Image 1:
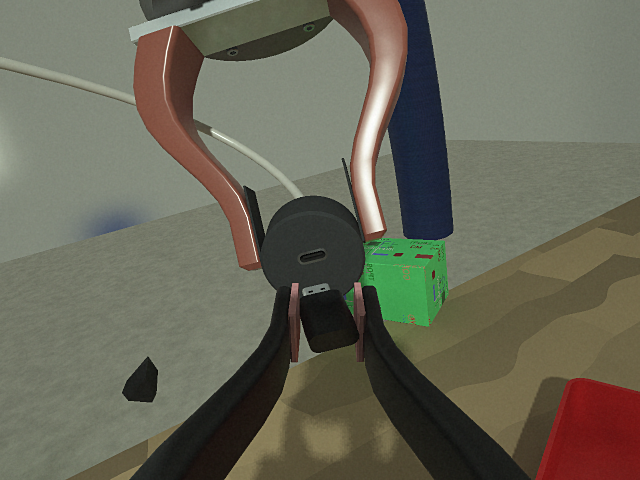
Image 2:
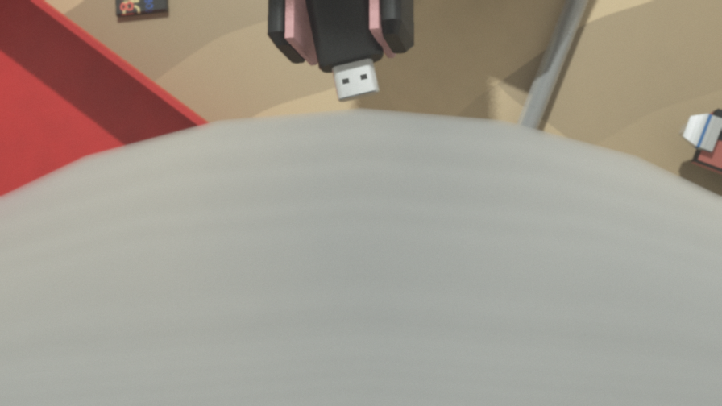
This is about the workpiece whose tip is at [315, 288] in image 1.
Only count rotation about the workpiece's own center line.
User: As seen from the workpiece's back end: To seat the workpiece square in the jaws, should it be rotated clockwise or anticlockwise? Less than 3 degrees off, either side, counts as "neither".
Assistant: clockwise
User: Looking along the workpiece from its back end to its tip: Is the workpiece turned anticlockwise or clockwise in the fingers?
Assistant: anticlockwise
